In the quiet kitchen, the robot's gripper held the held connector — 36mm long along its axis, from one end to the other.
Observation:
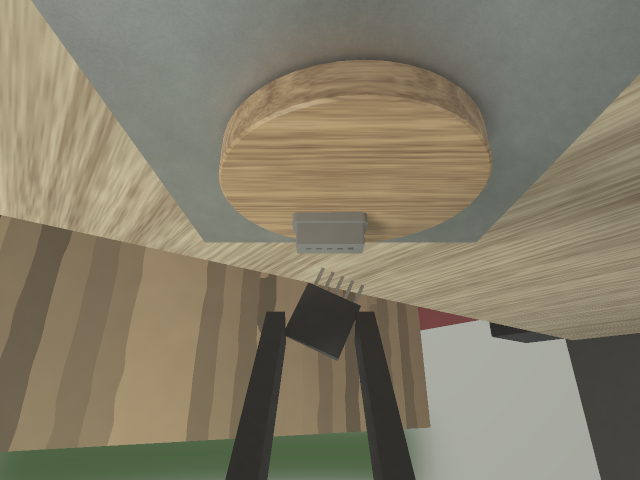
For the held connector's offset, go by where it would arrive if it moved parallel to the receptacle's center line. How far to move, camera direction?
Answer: 2.6 mm toward the camera.
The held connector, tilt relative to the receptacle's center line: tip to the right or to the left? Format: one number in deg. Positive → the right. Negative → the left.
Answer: 25
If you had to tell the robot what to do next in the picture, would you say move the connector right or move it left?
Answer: I'd say move it left.
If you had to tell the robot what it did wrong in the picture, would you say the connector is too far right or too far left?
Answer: I'd say it's too far right.
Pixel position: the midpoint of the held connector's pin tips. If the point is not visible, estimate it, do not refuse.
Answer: (342, 276)
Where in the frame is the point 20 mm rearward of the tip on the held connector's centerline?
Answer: (325, 314)
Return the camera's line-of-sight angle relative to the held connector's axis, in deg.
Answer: 72
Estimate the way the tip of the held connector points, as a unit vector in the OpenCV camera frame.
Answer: [0.42, -0.83, 0.37]
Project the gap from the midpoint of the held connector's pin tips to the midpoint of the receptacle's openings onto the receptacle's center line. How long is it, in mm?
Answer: 13.3 mm
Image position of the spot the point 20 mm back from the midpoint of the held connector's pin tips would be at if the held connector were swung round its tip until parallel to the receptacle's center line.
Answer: (343, 319)
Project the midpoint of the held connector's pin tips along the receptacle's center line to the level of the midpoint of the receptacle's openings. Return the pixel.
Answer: (342, 250)
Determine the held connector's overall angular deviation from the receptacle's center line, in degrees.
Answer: 25
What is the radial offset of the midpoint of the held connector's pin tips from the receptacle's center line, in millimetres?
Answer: 6.4
